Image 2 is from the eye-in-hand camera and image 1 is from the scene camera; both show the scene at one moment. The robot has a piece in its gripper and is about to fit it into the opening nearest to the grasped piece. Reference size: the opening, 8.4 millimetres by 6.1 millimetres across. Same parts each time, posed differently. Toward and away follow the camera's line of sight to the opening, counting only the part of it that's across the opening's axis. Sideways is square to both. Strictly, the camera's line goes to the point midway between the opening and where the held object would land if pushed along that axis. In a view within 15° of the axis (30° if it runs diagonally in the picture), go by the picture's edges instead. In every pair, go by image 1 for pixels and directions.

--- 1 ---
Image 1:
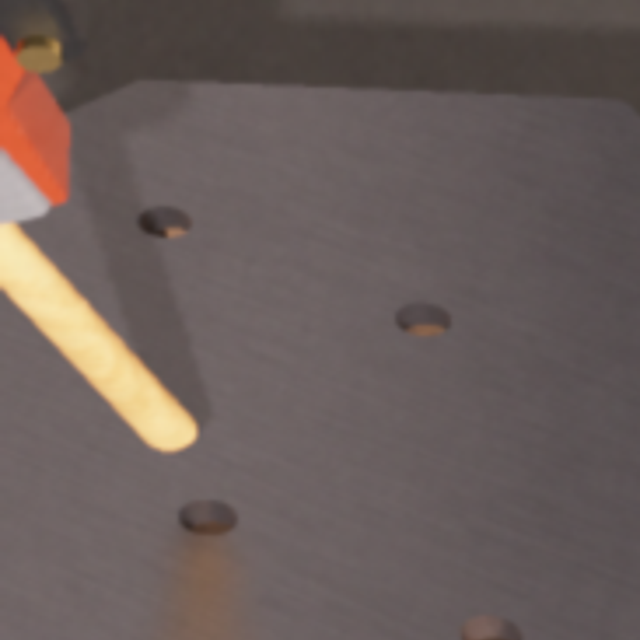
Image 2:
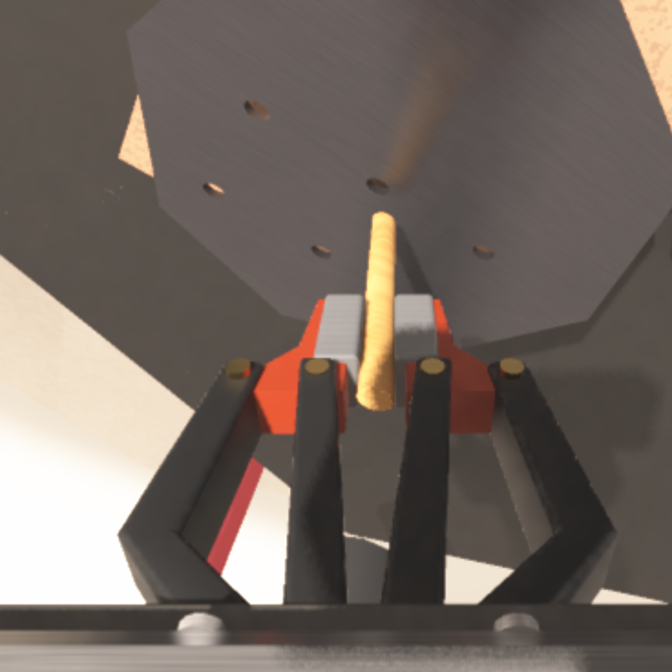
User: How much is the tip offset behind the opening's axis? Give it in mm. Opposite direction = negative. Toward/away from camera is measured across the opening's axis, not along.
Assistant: 8
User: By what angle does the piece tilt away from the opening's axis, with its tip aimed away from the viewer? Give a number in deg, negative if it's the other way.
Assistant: 14
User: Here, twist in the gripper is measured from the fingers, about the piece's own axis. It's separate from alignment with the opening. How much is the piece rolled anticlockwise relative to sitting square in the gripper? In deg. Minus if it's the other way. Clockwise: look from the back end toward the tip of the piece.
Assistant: -26
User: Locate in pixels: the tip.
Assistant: (170, 430)
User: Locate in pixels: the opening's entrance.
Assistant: (207, 517)

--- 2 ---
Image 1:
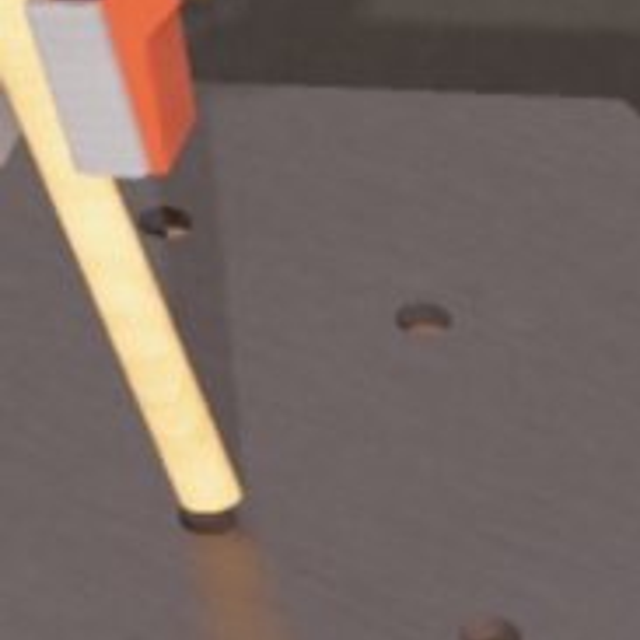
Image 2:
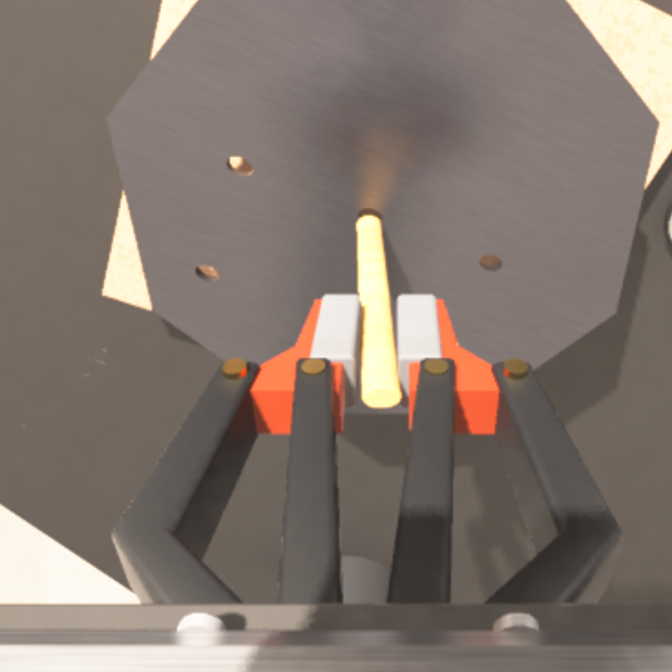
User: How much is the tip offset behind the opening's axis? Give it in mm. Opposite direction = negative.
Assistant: 1
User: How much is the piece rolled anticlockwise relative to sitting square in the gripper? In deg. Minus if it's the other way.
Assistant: 0
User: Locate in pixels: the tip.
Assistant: (211, 497)
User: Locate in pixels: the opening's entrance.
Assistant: (207, 517)

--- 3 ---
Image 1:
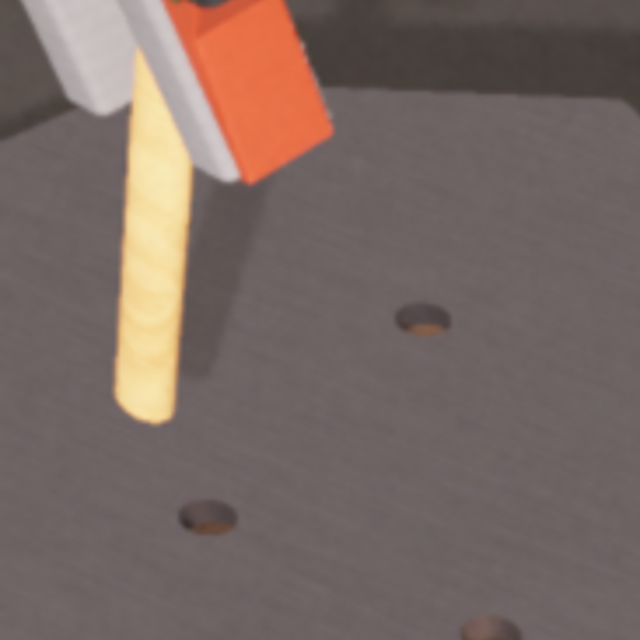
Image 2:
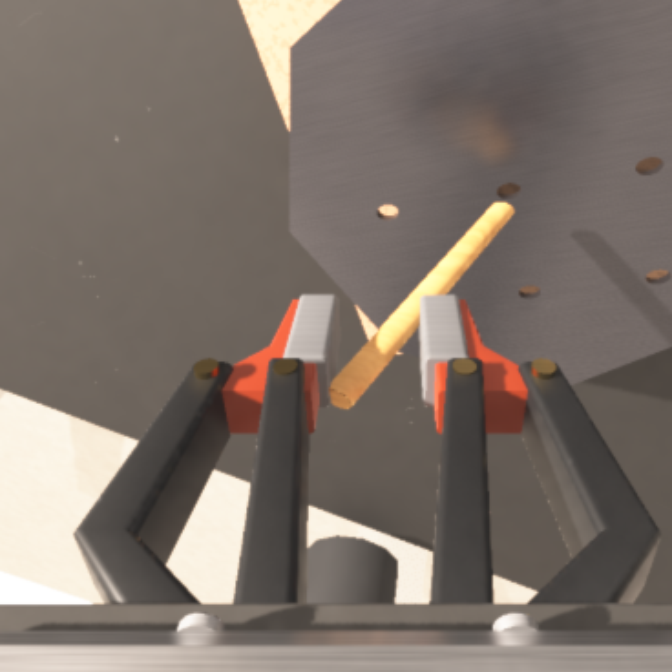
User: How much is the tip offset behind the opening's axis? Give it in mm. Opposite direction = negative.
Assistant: -3
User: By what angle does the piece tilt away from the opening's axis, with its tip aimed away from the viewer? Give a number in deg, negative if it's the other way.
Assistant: 17
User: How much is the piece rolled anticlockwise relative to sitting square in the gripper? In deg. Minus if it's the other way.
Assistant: 17
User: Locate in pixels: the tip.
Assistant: (144, 399)
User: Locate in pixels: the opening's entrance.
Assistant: (207, 517)

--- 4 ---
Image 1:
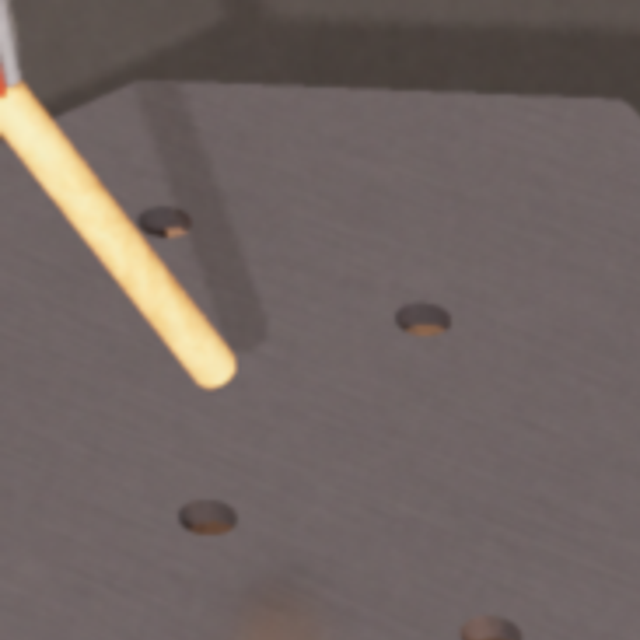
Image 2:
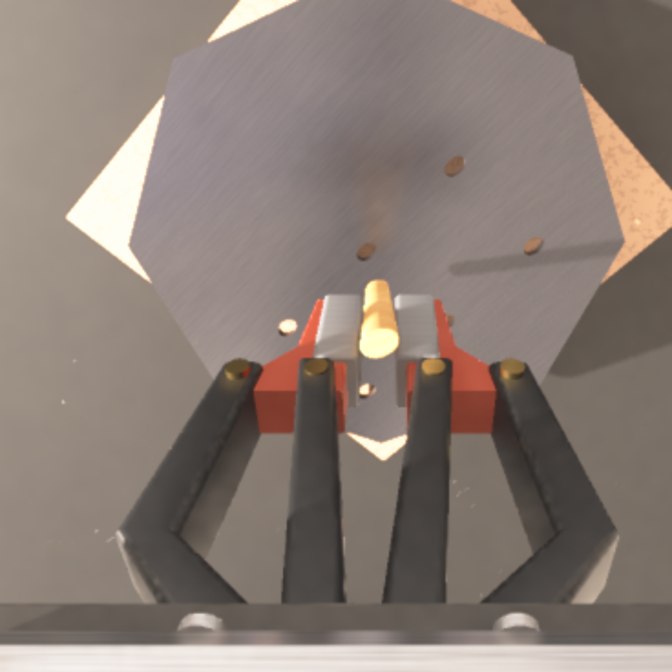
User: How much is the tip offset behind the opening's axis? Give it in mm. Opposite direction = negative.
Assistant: 4
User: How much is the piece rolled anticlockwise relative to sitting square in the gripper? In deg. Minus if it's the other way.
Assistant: 20
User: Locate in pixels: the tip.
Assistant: (215, 368)
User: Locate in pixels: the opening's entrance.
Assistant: (207, 517)
